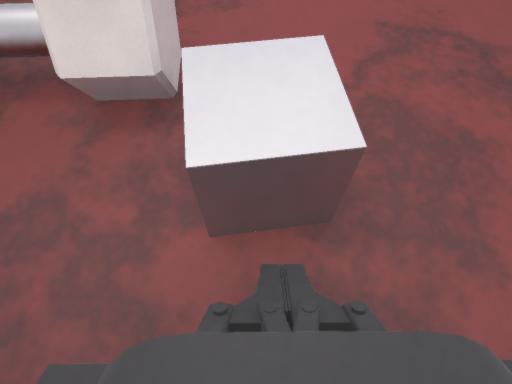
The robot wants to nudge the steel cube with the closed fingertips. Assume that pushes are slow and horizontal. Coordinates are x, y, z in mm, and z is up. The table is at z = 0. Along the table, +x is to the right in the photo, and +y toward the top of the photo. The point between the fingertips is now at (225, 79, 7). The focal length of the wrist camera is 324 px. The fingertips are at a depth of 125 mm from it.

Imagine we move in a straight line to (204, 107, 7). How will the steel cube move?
It slides, and turns clockwise by about 15° (seen from above).
